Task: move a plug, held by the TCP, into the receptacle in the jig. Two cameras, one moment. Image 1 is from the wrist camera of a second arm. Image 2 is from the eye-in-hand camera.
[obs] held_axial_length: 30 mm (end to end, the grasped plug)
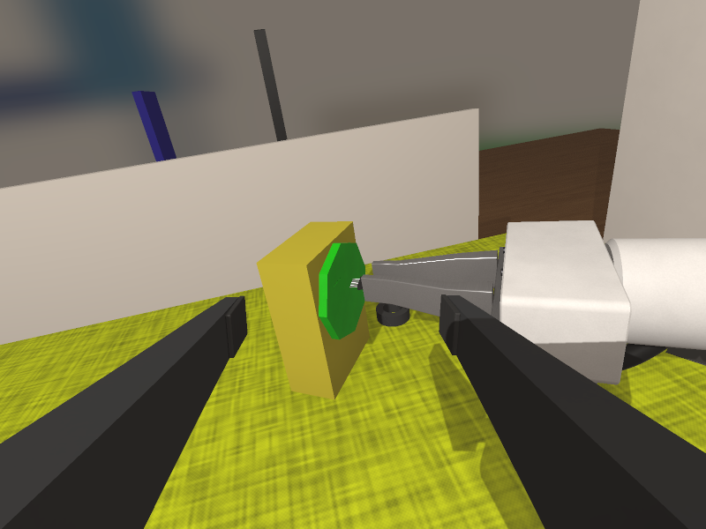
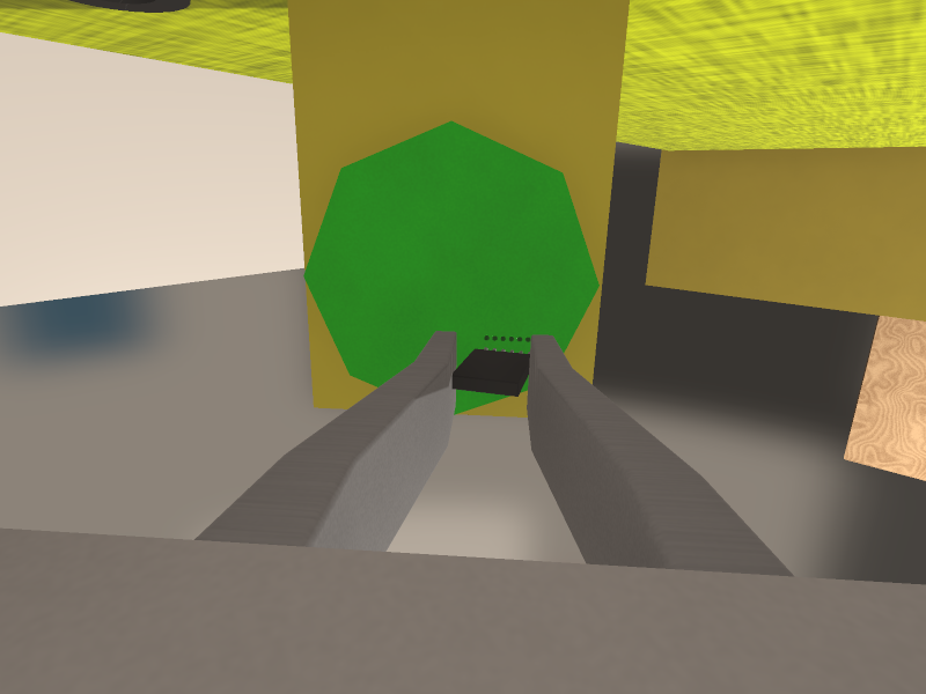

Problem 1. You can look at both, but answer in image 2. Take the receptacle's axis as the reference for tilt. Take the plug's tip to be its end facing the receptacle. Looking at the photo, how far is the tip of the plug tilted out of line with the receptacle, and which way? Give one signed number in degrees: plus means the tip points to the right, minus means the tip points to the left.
11°
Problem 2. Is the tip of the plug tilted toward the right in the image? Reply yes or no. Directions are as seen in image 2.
yes
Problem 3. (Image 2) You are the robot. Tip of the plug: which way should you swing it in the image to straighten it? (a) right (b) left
b
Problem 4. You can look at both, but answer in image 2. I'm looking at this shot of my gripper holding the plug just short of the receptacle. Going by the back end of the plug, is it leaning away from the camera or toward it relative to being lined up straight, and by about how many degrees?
Toward the camera, 2°
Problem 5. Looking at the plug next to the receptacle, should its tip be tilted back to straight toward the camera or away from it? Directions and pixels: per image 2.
Its tip should be tilted back toward the camera.
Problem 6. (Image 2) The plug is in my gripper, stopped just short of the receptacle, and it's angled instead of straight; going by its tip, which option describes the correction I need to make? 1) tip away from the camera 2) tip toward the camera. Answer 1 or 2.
2
